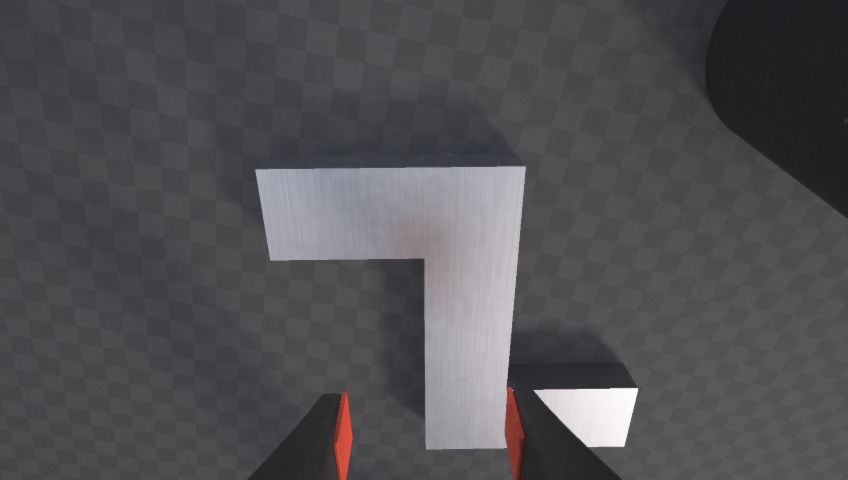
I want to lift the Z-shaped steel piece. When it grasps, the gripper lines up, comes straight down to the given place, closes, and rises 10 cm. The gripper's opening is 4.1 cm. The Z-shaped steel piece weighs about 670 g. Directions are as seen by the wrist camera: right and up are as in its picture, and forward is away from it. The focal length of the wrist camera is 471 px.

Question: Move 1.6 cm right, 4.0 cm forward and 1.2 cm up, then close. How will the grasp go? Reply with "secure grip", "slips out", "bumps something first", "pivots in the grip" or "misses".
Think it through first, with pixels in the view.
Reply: Open fingertips: (413, 337) and (530, 334)
Their height above the table: 1.0 cm
Way in: clear.
The fingers overlap it by 0.4 cm from their tips.
Width at the pads: 2.9 cm
Once gripped, the pads press on it head-on.
Weight: about 670 g
Center of mass: (466, 317), 0.6 cm horizontally from the middle of where it's gripped
The pads can hold that.
Answer: secure grip

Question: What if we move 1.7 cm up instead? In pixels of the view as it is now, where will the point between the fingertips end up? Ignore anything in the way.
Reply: (427, 349)

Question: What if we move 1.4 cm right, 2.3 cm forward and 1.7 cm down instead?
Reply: (470, 439)
